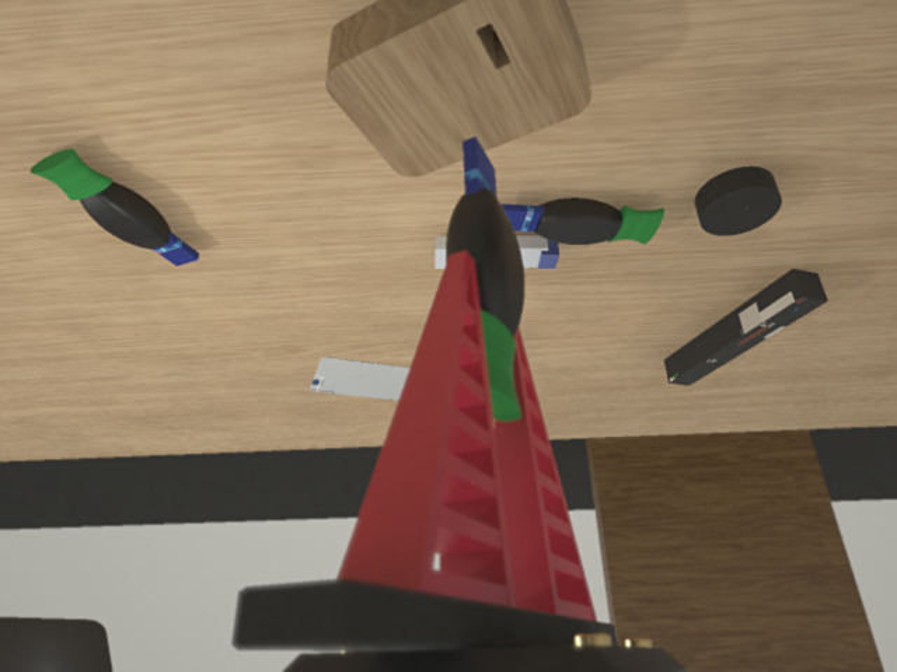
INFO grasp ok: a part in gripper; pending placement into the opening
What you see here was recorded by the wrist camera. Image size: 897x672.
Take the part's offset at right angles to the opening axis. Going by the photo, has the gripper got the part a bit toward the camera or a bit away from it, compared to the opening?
A bit away from the camera, 3 mm.
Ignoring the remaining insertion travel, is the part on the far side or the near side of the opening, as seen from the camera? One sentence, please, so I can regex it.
It is on the far side.
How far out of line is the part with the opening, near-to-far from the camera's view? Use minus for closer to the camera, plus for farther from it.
+3 mm
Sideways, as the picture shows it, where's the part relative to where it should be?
Too far left
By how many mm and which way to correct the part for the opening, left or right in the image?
6 mm right
